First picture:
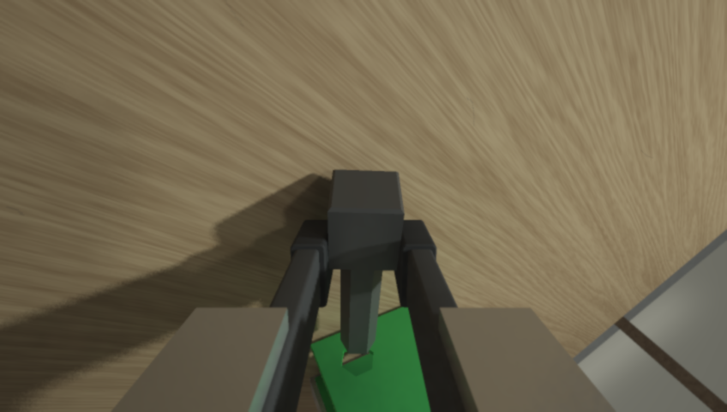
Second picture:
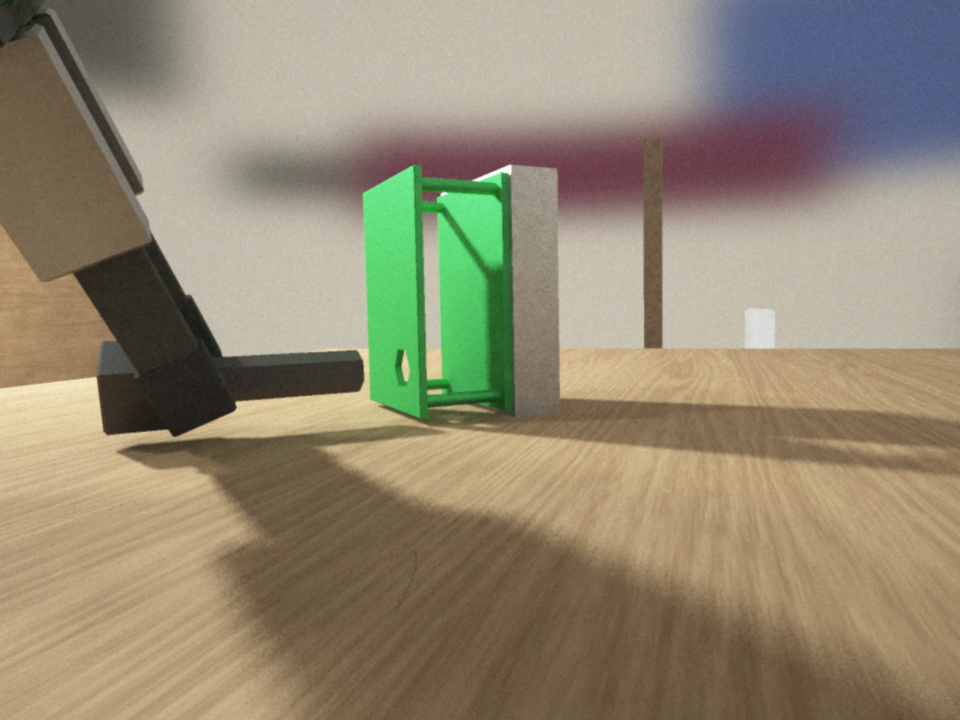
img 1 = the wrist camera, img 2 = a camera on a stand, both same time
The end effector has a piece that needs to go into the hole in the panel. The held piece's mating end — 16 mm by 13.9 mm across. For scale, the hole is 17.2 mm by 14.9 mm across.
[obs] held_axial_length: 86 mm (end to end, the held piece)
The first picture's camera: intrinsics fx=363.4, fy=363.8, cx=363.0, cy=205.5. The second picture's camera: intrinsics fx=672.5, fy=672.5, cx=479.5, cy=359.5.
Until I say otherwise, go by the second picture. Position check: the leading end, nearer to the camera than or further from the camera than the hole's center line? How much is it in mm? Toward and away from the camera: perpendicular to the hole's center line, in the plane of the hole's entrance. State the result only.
Nearer, 0.2 mm
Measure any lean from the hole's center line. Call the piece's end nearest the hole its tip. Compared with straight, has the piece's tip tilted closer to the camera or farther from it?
Closer to the camera.
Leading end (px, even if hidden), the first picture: (357, 340)
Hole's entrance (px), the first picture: (357, 359)
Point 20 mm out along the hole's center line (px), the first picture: (357, 336)
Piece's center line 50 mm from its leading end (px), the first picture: (361, 266)
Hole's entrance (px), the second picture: (401, 368)
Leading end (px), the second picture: (360, 370)
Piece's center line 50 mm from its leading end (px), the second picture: (218, 380)
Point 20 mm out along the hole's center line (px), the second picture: (351, 371)
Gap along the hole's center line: 16.8 mm
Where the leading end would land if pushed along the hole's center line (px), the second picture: (402, 368)
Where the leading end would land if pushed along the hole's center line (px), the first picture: (357, 359)
